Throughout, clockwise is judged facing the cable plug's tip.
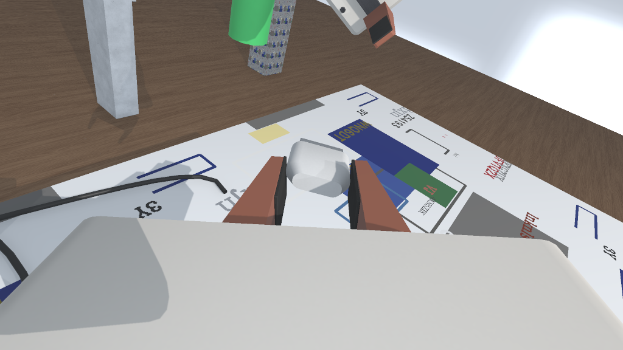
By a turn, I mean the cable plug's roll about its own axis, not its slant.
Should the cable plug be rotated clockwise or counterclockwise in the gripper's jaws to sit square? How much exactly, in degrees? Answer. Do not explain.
13° clockwise
